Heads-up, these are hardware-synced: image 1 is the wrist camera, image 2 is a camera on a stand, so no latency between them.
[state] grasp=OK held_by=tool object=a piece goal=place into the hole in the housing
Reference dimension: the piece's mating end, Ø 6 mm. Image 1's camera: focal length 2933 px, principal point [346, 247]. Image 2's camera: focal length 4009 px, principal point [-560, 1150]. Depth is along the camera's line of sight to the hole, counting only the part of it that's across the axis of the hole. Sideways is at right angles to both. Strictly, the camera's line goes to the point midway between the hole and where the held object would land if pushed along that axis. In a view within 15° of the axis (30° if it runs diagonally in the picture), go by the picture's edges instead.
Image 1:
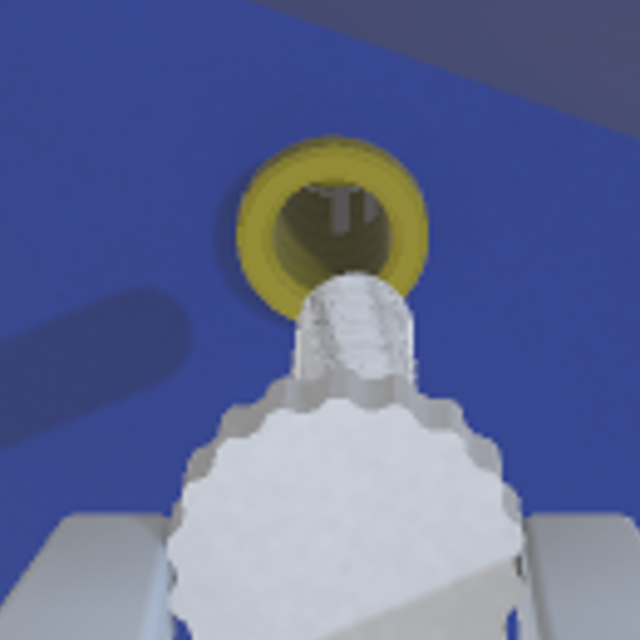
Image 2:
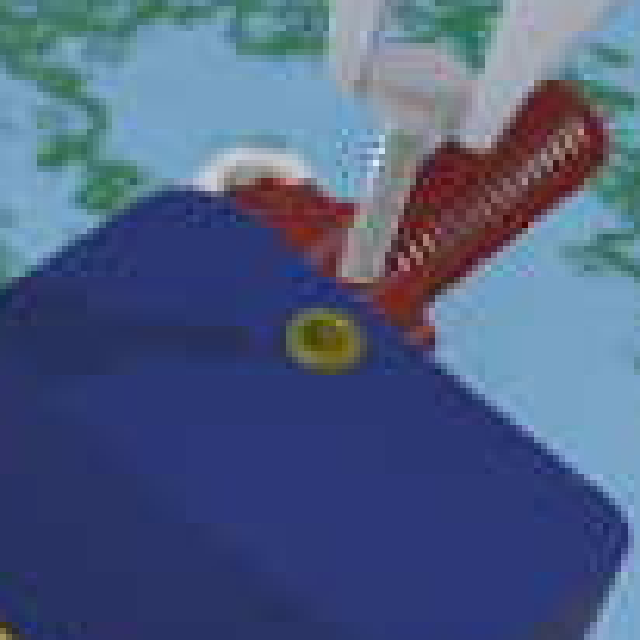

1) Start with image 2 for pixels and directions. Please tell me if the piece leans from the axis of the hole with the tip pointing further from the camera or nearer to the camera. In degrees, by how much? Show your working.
If it were straight, the piece would be seen about 47° from end-on
It's seen about 50° from end-on
Its rear end leans 50 - 47 = 3° further from the camera, so its tip points nearer to the camera
Final answer: nearer, 3°
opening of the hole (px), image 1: [332, 240]
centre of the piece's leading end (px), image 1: [355, 327]
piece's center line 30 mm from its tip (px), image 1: [346, 537]
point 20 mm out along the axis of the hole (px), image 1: [330, 368]
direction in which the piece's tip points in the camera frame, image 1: [0.01, -0.26, 0.96]
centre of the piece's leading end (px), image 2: [357, 270]
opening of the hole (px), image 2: [326, 334]
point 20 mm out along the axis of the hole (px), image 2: [362, 231]
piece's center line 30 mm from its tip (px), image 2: [418, 99]
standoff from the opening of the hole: 13.4 mm
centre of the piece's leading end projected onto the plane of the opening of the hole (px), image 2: [333, 338]
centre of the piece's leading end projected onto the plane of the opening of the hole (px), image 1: [354, 244]
